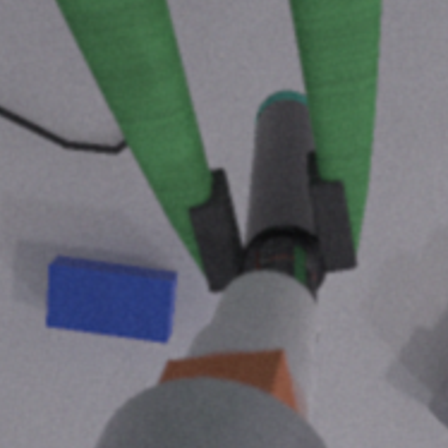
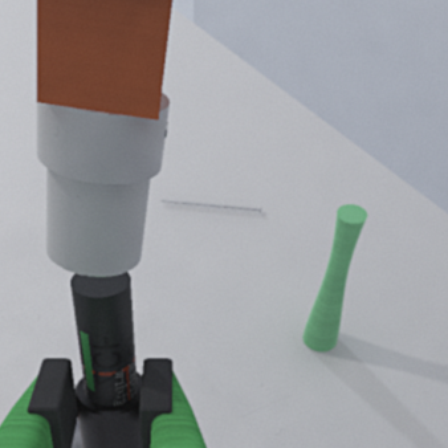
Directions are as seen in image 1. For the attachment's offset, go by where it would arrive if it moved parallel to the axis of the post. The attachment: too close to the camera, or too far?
Too close
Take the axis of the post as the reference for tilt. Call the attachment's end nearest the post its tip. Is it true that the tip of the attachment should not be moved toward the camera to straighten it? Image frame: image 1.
Yes
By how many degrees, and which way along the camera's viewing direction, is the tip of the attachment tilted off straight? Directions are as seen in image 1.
3° toward the camera
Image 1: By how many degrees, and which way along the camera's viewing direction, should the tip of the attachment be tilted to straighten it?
3° away from the camera
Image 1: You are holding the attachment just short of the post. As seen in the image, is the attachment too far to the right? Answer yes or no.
No
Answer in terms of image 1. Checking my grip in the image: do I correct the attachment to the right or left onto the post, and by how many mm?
Right, 2.6 mm
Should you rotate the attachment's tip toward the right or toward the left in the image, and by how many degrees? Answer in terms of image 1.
Toward the left, 8°
